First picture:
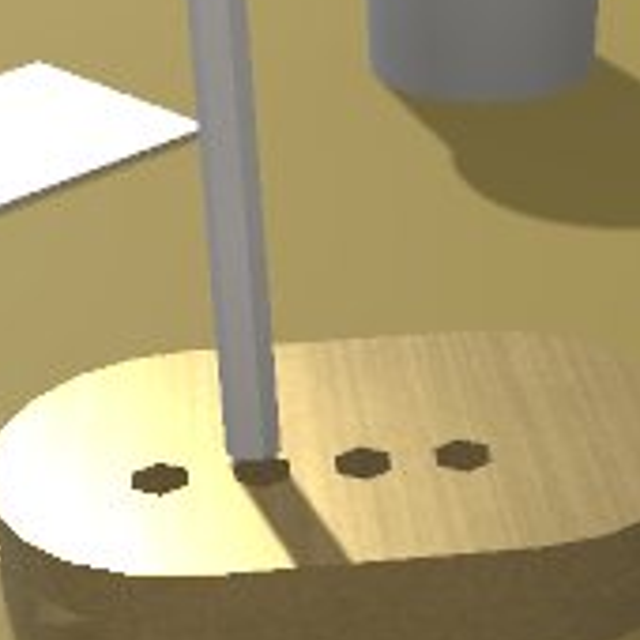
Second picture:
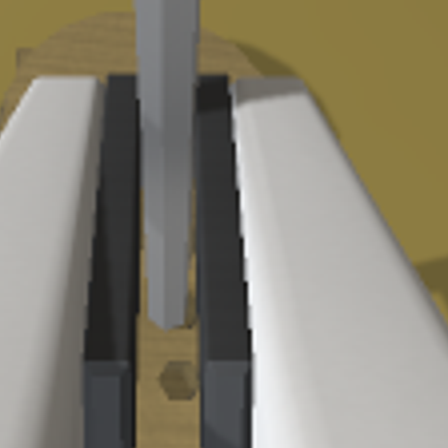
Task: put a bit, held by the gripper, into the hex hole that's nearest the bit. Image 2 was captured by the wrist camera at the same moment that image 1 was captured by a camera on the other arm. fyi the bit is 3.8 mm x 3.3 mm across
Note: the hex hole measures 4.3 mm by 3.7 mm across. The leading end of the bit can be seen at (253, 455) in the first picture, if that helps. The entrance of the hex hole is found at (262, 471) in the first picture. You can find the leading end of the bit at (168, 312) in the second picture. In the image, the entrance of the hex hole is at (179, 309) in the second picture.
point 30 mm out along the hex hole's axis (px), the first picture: (237, 43)
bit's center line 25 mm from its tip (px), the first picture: (223, 82)
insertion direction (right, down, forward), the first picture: [0.01, 0.88, 0.48]
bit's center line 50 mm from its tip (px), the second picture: (168, 111)
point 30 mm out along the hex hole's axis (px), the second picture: (276, 206)
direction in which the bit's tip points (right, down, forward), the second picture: [0.00, 0.35, 0.94]
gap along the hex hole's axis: 0.5 mm
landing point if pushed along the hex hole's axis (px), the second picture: (166, 313)
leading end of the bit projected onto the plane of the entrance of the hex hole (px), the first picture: (254, 461)

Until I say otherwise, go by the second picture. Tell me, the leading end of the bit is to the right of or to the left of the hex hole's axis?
left

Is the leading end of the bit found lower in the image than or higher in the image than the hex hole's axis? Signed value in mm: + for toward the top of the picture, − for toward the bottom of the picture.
-0.5

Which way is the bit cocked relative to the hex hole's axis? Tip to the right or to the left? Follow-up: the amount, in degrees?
right, 14 degrees

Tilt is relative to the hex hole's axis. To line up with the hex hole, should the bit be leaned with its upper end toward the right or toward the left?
Its upper end should be leaned toward the right.

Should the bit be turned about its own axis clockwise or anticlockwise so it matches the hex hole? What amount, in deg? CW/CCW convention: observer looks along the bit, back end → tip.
clockwise, 20 degrees
